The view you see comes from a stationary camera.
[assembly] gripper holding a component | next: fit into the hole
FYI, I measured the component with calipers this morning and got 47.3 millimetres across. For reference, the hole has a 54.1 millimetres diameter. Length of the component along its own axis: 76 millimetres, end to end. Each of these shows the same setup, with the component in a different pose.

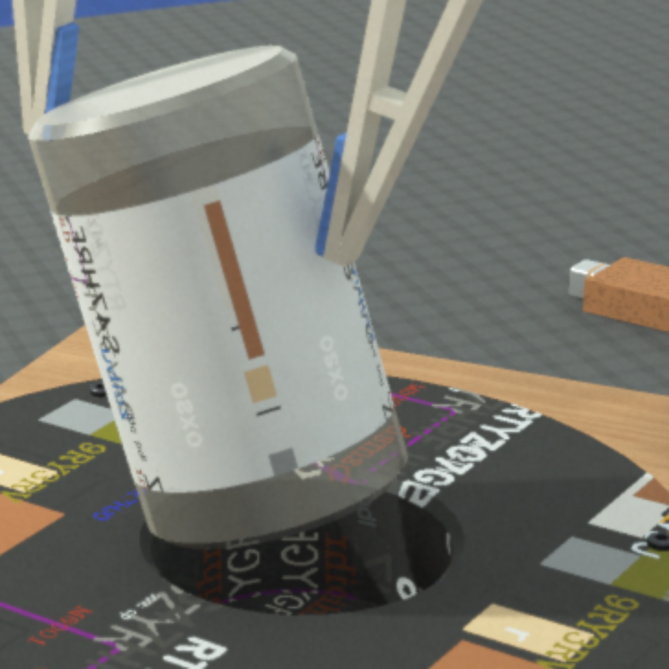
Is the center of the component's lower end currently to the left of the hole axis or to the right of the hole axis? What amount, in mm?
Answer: Left, 3.7 mm
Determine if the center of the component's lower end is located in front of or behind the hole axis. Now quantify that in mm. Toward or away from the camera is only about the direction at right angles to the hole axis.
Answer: In front, 3.6 mm
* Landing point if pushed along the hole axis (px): [280, 544]

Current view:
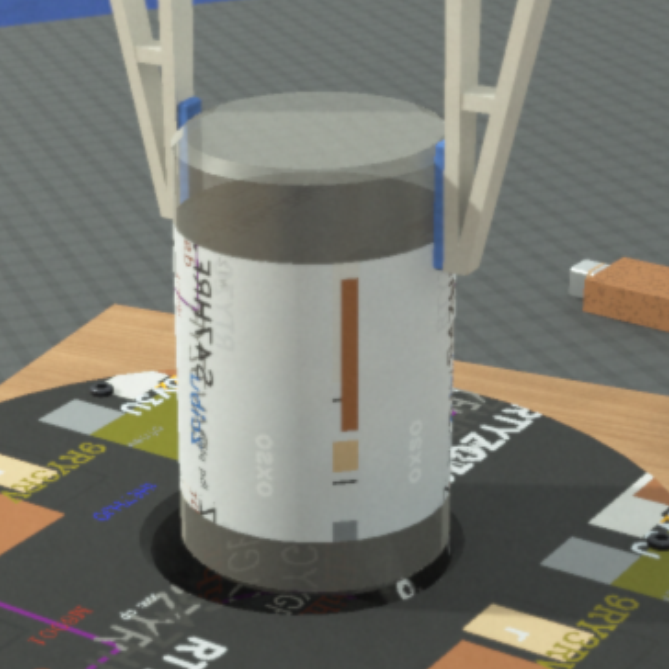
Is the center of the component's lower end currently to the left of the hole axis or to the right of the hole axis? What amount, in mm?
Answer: Right, 2.4 mm
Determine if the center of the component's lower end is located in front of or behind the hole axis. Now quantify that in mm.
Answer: In front, 1.5 mm
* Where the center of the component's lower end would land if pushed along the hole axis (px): [314, 539]

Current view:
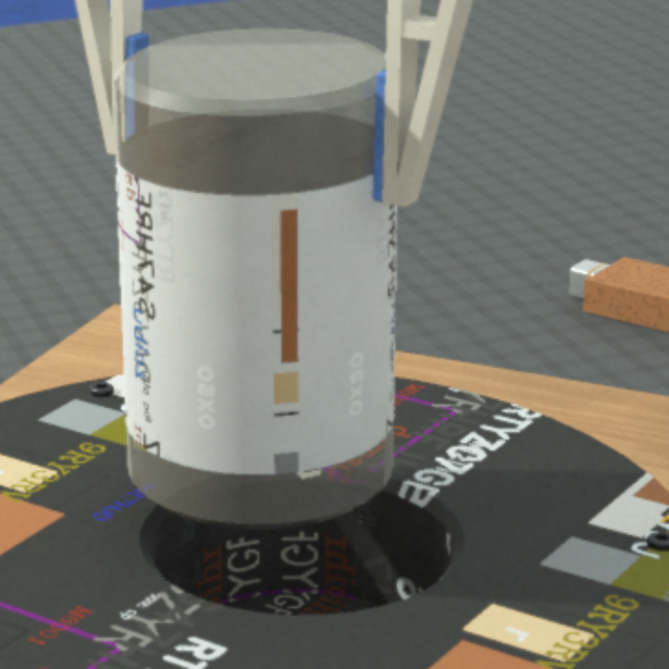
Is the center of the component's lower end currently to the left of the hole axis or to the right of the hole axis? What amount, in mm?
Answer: Left, 7.2 mm
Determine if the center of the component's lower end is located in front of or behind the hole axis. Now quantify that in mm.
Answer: Behind, 4.6 mm
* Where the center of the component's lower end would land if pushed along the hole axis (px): [260, 523]

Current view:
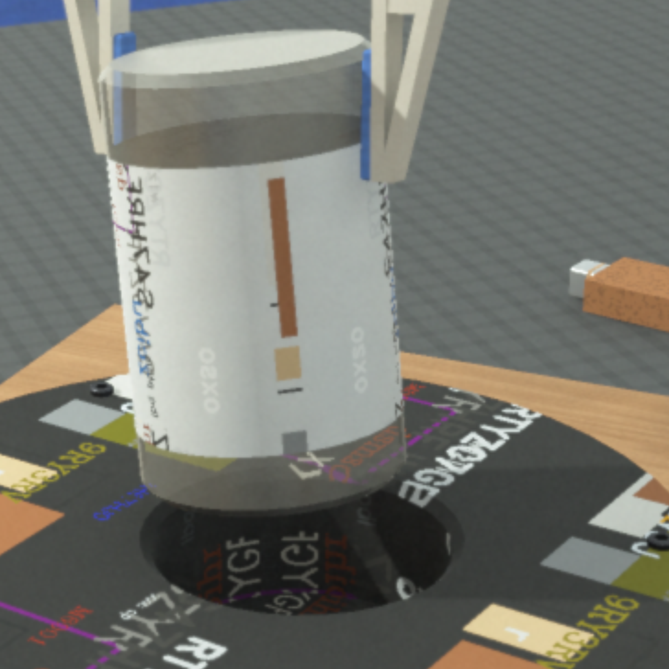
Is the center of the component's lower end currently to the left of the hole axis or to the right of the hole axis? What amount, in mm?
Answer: Left, 4.7 mm
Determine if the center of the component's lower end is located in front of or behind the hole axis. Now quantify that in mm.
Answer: Behind, 2.4 mm
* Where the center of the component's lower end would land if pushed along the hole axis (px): [274, 529]

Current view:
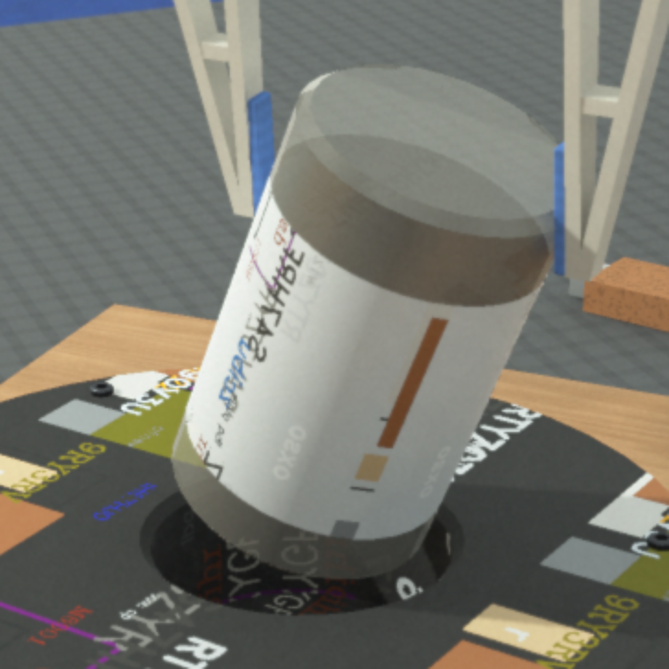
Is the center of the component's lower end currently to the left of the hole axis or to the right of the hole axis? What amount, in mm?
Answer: Left, 0.7 mm
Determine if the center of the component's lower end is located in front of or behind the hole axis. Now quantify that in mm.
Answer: Behind, 0.3 mm
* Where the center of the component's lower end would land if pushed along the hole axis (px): [296, 534]
